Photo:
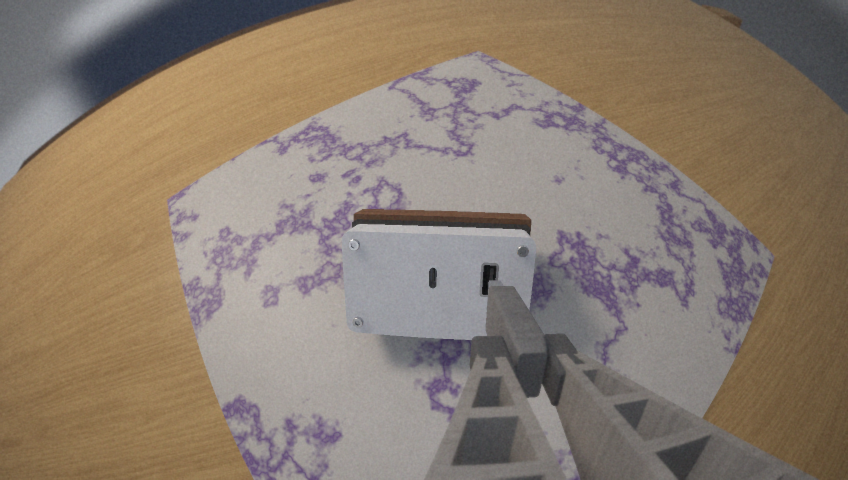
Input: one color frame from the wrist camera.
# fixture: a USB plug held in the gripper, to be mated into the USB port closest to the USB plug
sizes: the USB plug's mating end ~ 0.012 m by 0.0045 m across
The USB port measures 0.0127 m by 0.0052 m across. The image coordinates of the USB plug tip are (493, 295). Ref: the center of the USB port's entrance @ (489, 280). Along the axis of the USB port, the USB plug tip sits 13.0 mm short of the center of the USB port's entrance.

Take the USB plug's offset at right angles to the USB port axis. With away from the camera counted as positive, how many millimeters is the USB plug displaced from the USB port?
1 mm

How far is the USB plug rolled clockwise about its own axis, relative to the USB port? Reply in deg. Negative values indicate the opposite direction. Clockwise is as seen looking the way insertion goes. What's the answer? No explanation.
0

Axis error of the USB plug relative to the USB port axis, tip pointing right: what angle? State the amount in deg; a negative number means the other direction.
-5

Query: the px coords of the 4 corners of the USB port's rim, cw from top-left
(483, 264), (496, 265), (494, 295), (481, 294)

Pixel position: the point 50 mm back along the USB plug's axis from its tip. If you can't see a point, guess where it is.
(528, 372)

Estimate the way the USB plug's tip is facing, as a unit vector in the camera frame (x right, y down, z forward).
[0.02, -0.23, 0.97]

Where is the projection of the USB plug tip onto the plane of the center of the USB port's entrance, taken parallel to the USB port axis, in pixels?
(490, 283)
